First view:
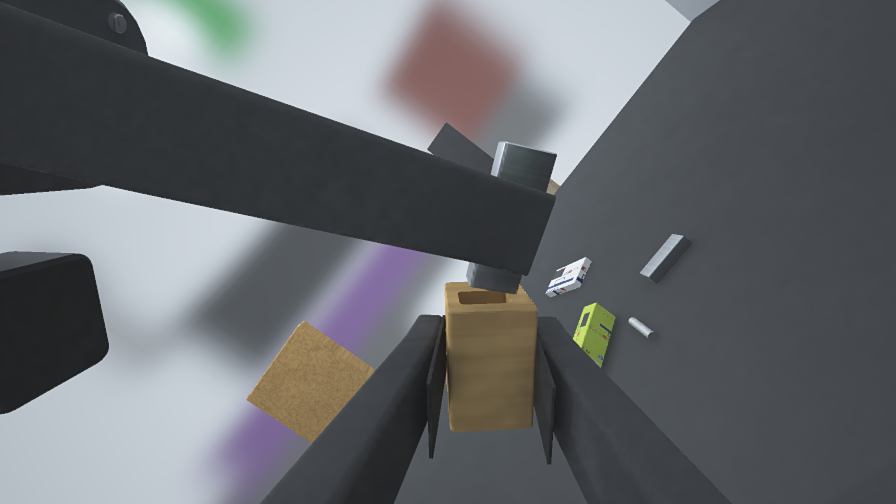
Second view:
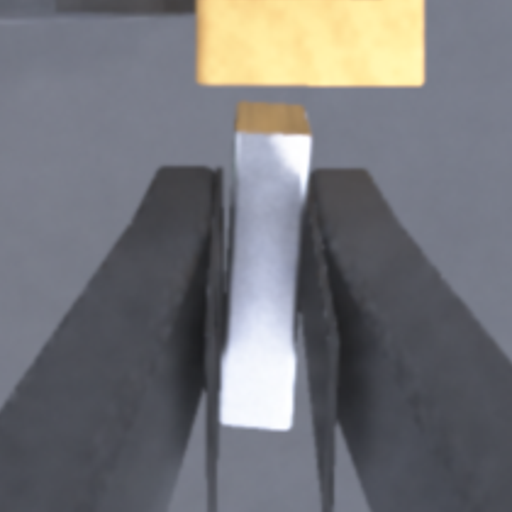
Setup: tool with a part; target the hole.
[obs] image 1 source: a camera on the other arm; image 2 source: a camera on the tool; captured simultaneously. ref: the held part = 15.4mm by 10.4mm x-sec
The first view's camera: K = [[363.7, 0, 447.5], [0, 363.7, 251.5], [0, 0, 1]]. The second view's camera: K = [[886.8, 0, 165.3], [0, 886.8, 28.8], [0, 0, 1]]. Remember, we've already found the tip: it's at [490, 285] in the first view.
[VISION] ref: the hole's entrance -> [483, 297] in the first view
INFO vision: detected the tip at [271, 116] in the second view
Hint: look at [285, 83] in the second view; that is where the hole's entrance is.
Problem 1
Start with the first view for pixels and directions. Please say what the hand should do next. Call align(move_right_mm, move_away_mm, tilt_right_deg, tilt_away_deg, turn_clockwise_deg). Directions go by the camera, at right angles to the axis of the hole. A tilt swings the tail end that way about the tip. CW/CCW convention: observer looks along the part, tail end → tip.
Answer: align(-2.1, 1.4, -14, 1, 2)
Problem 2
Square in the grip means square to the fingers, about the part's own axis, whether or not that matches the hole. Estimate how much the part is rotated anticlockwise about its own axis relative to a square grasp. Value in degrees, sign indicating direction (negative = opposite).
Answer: 0
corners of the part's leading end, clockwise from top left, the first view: [465, 275], [509, 283], [517, 295], [469, 287]
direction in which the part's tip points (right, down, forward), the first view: [-0.21, 0.94, 0.27]
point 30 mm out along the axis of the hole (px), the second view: [285, 302]
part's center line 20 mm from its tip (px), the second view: [263, 249]
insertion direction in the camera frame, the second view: [0.00, -1.00, 0.05]
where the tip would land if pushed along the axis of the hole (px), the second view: [271, 83]
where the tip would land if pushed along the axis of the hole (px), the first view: [490, 298]
